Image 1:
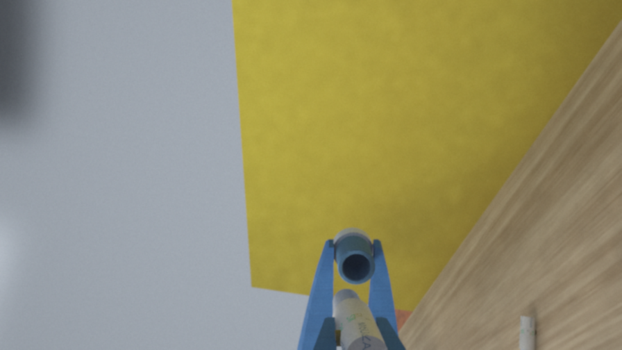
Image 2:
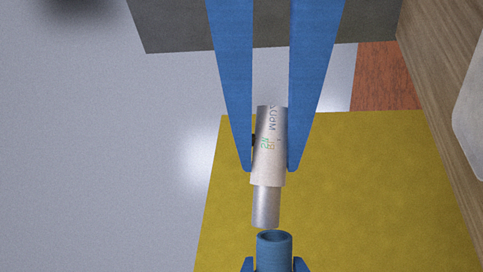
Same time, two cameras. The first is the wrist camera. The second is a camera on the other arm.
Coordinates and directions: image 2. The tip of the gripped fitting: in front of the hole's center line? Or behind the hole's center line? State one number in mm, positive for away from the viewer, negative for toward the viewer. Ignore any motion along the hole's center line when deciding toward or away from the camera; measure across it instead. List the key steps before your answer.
Image 2: tip at (264, 225), hole at (274, 235)
Image 1: tip at (346, 301), hole at (356, 267)
Let g be the gap along the axis, d the offset away from image 2's camera, and s the offset to the right in image 2
s ≈ -3.8 mm
In image 2 it looks 3.5 mm out along the axis: 0.93 g + 0.36 d = 3.5
In image 1 it looks 12.1 mm out along the axis: 0.4 g - 0.88 d + 0.26 s = 12.1
Solving: g = 8.1 mm, d = -11.2 mm
Final answer: -11.2
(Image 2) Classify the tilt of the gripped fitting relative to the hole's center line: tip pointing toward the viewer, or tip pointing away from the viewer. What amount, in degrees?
8 degrees toward
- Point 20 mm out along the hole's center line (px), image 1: (361, 289)
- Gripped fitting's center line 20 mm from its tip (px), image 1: (353, 321)
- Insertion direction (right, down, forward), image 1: [0.01, -0.19, 0.98]
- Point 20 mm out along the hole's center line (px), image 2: (274, 189)
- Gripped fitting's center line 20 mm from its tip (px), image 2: (268, 174)
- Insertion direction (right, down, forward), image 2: [0.00, 1.00, 0.09]
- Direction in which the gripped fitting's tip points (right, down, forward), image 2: [-0.07, 1.00, -0.04]
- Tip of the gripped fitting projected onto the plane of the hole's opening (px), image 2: (264, 246)
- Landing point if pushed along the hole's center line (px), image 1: (344, 292)
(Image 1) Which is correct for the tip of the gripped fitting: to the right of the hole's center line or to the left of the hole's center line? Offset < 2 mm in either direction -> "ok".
Left
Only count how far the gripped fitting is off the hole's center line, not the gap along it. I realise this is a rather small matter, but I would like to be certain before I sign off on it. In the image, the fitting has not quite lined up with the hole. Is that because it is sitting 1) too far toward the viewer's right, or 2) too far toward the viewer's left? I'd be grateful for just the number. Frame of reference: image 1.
2
